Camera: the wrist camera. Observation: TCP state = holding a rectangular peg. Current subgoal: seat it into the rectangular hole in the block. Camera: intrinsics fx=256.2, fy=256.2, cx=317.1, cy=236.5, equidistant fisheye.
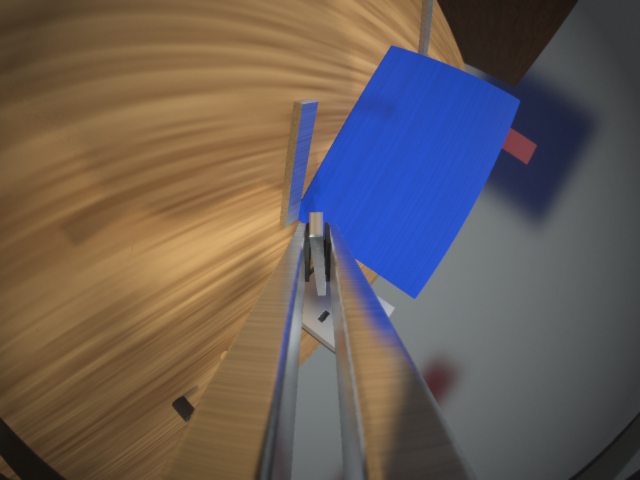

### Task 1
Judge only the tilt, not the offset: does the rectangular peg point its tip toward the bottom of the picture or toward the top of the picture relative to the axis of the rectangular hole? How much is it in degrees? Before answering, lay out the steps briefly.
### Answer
Tip at (321, 287)
50 mm back along its center line: (318, 251)
If it were straight, that would be at (321, 249)
The difference has a component of 2.5 px toward the bottom of the picture
At about 1.92 px/mm, that's 2.5 / 1.92 = 1.3 mm
Its tail end leans asin(1.3 / 50) = 1° that way, so its tip points toward the top of the picture
Answer: Up, 1°
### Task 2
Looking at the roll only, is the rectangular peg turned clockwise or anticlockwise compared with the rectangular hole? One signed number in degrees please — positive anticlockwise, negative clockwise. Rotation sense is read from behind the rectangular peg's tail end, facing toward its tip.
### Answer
39
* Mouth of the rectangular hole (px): (323, 316)
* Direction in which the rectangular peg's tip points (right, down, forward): [0.04, 0.50, 0.86]
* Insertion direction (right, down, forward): [0.02, 0.52, 0.85]
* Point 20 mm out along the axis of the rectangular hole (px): (323, 310)
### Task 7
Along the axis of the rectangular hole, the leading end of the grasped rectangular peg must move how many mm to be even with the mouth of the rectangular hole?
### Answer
Unclear from nearly end-on: probably 56 to 80 mm. A side view would help.
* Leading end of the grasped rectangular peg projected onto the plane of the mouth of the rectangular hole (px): (322, 315)
